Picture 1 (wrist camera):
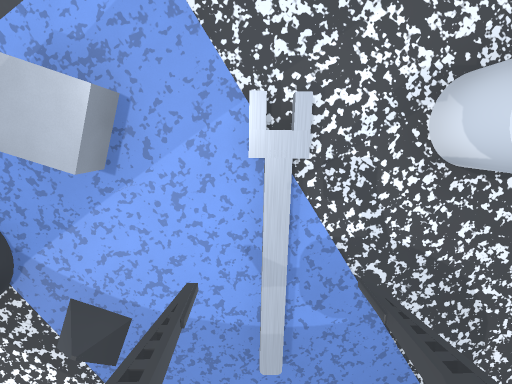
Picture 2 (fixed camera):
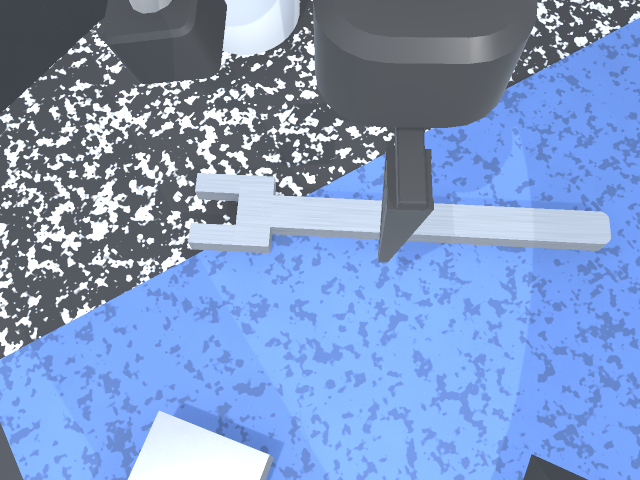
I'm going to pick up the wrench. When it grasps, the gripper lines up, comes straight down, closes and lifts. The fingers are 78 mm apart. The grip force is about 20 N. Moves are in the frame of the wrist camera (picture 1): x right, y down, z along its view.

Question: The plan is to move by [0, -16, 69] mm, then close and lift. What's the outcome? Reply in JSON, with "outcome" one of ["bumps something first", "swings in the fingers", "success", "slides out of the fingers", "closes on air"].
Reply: {"outcome": "success"}
